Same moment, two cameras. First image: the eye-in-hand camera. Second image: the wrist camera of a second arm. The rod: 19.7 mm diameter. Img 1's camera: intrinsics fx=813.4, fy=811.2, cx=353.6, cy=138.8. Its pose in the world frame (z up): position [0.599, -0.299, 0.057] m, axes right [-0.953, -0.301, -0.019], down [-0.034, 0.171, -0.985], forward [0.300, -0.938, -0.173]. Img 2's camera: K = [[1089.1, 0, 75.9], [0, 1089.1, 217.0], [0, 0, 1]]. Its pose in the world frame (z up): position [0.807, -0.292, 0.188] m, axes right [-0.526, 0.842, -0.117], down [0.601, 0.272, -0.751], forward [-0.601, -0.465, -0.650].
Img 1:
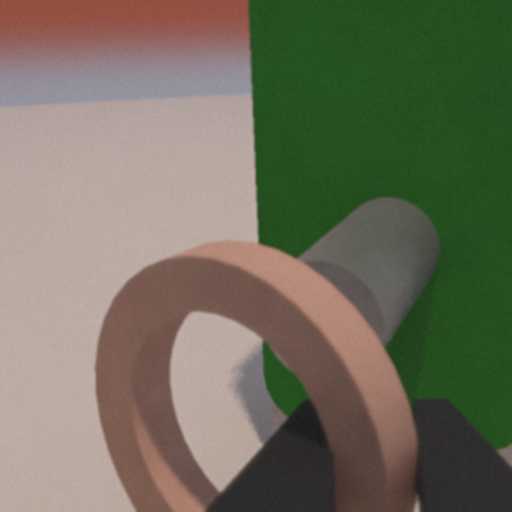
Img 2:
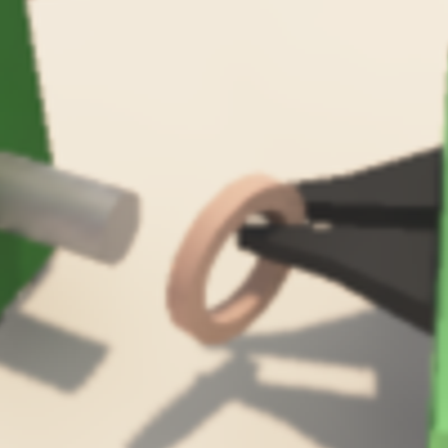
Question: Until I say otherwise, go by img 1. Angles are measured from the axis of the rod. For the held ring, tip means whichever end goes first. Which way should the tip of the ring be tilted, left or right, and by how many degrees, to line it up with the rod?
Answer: Left, 15 degrees
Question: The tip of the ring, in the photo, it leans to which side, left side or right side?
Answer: right
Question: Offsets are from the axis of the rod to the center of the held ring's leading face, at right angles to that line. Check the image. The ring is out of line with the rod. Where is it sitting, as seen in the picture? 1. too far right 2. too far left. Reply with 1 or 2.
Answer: 1
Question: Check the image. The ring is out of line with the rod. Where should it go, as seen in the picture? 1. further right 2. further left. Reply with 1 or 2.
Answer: 2
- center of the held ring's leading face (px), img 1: [261, 413]
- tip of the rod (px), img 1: [321, 323]
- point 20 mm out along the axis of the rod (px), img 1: [268, 383]
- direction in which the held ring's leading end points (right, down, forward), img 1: [0.54, -0.17, 0.82]
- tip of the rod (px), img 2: [122, 228]
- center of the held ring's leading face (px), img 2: [226, 253]
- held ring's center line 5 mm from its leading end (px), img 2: [242, 263]
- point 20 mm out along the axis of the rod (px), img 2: [194, 251]
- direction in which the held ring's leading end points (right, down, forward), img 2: [-0.68, -0.43, 0.60]
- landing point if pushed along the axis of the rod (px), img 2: [126, 222]
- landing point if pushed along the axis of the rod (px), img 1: [336, 324]
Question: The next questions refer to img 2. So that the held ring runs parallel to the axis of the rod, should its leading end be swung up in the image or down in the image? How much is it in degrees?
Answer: 12° down
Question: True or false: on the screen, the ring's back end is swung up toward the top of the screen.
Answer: False
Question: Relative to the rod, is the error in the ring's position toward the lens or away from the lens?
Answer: Away from the lens
